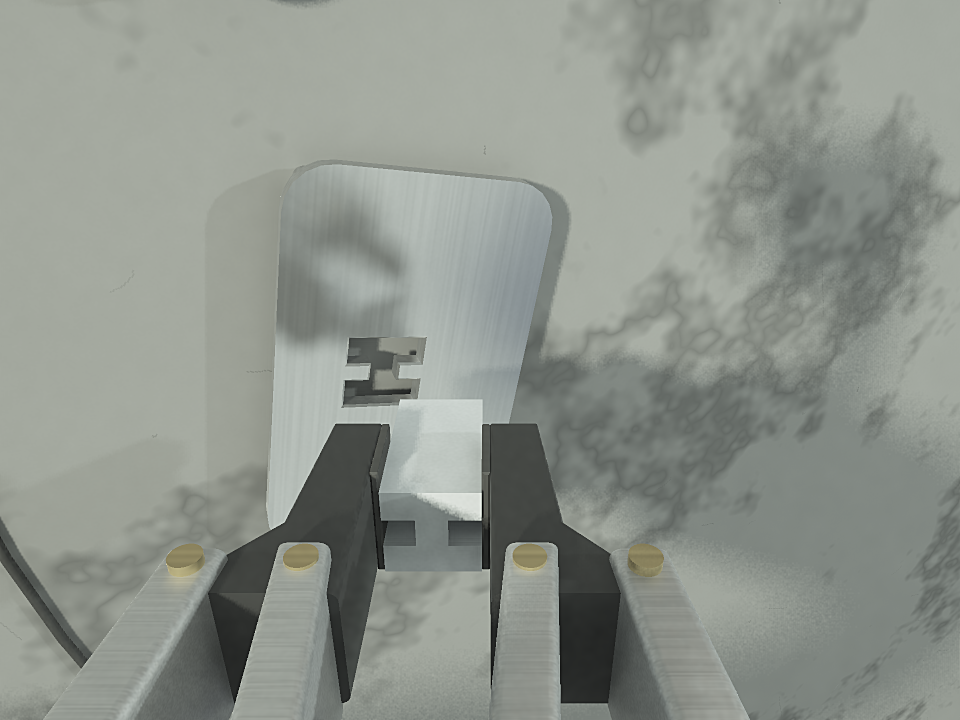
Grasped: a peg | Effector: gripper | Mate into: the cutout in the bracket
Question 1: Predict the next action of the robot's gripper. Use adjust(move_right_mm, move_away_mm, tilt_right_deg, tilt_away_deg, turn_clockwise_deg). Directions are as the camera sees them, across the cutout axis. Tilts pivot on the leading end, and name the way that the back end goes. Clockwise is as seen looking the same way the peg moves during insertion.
adjust(-5.2, -3.3, 18, 11, 10)
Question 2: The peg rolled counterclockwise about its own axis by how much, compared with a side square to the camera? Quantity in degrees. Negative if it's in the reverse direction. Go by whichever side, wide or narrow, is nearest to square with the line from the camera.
7
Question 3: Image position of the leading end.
(442, 434)
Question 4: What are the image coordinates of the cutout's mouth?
(383, 372)
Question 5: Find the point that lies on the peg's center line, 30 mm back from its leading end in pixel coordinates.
(432, 530)
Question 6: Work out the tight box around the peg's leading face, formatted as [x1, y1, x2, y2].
[400, 399, 482, 467]
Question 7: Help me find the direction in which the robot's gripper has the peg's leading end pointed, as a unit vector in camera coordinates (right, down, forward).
[0.00, -0.44, 0.90]
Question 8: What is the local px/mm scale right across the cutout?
4.3
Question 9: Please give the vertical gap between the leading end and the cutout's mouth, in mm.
26.8 mm
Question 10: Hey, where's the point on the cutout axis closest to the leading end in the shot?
(414, 435)
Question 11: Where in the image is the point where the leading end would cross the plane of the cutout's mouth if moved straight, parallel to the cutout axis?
(408, 372)
